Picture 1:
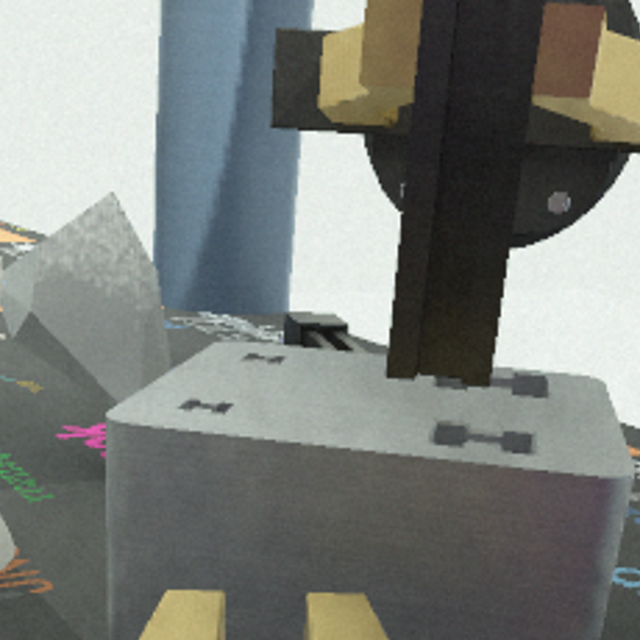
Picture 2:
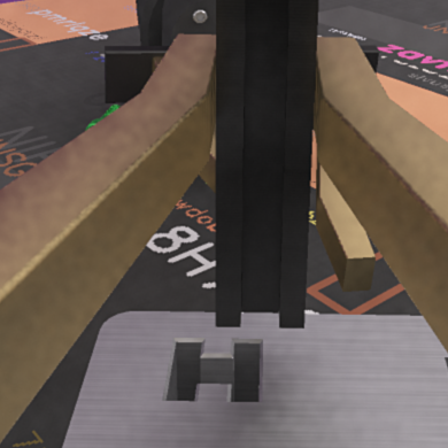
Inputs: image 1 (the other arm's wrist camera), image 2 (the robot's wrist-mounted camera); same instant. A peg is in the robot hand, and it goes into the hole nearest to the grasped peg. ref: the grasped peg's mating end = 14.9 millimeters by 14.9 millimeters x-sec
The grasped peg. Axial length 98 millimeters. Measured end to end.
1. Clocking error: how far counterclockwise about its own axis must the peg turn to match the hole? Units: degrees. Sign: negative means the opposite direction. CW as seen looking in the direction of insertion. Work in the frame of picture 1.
0

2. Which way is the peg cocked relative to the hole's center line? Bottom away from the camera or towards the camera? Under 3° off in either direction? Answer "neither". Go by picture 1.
neither

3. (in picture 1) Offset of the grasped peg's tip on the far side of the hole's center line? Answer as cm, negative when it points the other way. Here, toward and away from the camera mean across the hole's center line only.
-0.49
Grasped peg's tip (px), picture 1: (440, 372)
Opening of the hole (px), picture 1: (483, 436)
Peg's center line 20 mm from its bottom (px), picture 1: (458, 228)
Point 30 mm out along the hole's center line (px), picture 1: (513, 229)
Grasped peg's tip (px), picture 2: (260, 303)
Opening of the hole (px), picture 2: (215, 368)
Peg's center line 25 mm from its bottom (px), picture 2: (263, 173)
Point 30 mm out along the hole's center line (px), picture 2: (215, 215)
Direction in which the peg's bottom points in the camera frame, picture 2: [-0.03, 0.94, 0.33]
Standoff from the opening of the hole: 0.99 cm
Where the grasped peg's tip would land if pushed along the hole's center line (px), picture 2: (259, 350)
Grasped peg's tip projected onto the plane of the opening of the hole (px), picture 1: (432, 438)

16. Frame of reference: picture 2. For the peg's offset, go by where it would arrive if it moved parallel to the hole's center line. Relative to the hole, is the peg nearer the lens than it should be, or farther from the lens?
Farther

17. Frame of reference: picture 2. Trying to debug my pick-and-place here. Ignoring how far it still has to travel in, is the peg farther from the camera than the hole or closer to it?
Farther
